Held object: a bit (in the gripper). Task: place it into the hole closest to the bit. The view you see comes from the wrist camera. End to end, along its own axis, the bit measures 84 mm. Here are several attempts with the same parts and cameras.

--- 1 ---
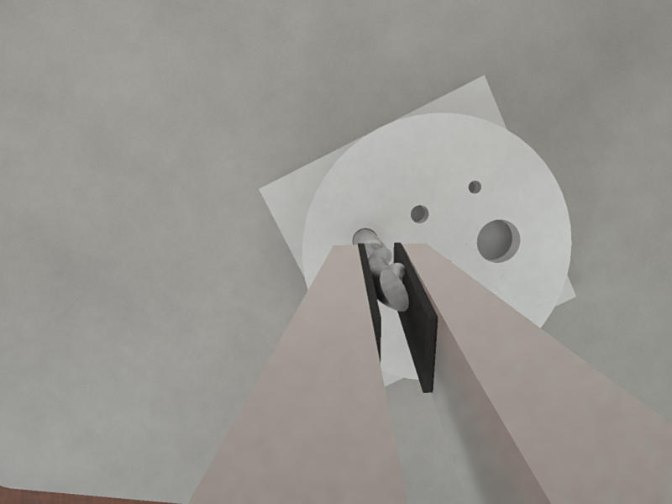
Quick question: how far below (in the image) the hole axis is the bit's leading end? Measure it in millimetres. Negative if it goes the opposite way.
-0.1
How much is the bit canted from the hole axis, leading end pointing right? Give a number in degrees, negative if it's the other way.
+1.0

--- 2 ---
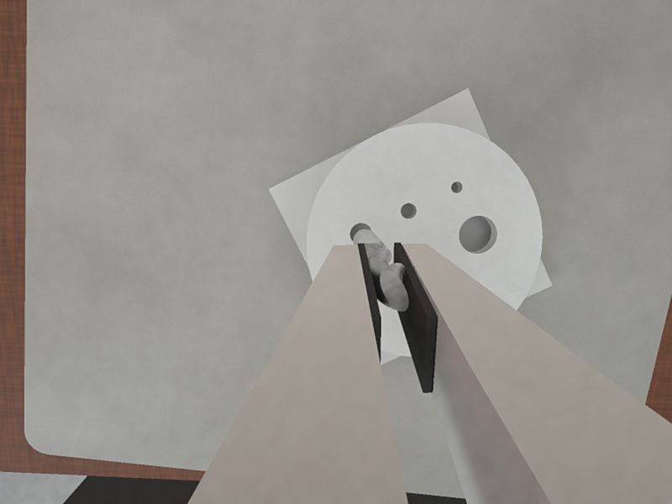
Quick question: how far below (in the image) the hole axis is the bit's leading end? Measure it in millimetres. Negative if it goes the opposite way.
0.0
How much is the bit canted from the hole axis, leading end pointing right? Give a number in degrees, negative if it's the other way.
0.0

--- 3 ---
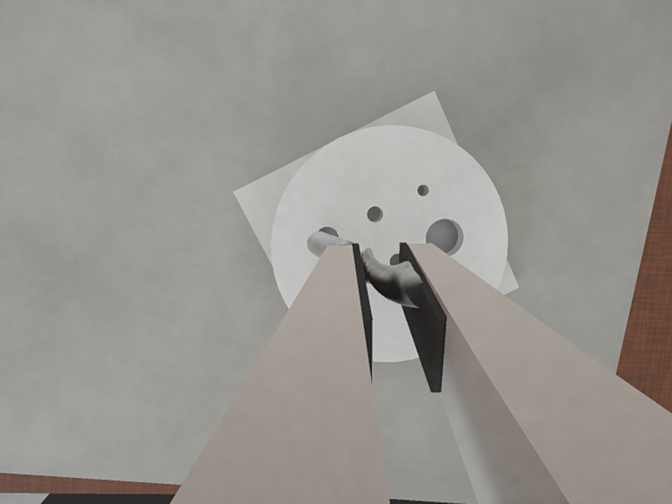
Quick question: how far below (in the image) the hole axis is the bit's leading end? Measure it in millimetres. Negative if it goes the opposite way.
-0.7
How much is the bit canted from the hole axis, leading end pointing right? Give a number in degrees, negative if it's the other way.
-12.8

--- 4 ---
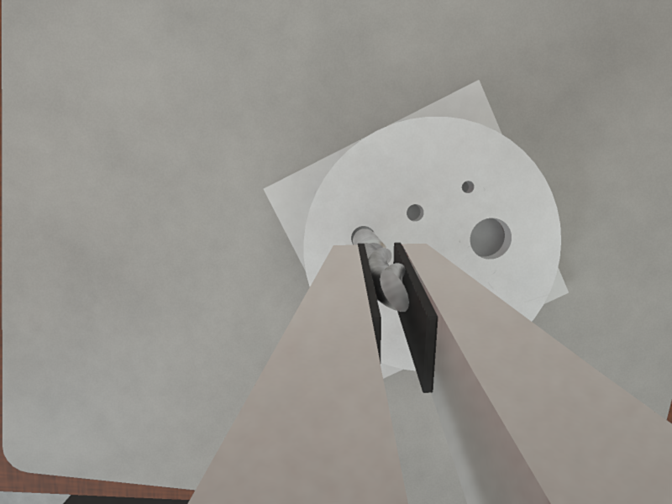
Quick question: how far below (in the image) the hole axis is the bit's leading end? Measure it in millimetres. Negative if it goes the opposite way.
-0.2
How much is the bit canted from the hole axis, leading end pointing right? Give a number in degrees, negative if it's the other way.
-0.1
